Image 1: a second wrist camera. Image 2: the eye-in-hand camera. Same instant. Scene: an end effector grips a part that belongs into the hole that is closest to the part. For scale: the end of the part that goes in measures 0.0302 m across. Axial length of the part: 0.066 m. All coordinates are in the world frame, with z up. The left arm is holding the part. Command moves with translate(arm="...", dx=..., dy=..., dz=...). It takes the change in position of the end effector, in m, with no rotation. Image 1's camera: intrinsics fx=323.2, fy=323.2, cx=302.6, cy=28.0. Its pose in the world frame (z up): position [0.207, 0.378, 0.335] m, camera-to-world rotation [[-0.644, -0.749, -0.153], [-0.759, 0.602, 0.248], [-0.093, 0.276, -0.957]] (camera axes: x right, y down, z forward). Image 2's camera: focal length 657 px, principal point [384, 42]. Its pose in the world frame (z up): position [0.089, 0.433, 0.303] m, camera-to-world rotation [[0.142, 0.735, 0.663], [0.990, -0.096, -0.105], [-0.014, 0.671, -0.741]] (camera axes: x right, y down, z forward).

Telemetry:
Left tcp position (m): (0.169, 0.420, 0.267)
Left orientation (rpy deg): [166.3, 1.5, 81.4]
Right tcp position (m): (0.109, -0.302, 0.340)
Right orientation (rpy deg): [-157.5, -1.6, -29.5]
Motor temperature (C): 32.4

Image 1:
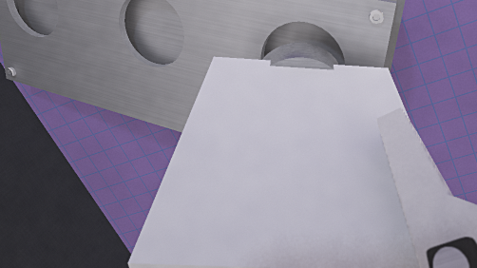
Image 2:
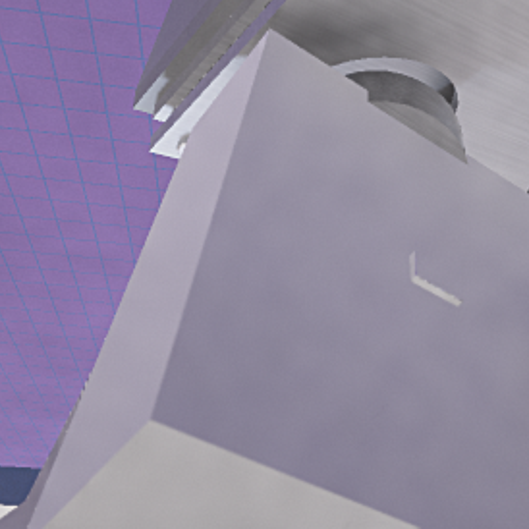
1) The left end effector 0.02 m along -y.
translate(arm="left", dx=0.000, dy=-0.020, dz=0.000)
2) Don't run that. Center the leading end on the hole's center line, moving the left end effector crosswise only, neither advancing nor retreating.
translate(arm="left", dx=0.002, dy=0.000, dz=0.000)
